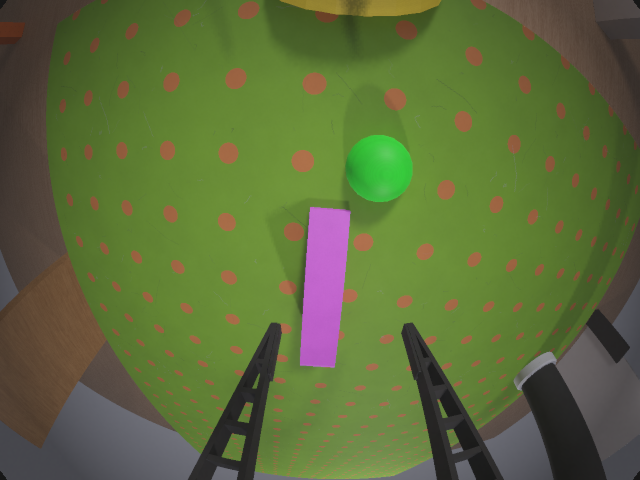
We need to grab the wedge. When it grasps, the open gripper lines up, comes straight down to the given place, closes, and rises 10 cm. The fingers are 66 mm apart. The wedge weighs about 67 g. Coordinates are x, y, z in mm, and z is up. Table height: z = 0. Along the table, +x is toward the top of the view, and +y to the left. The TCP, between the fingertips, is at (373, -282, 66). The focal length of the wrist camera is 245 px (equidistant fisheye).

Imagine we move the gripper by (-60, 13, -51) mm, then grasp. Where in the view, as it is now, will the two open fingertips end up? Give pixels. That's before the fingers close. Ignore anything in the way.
(282, 331) and (359, 332)

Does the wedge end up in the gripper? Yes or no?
Yes
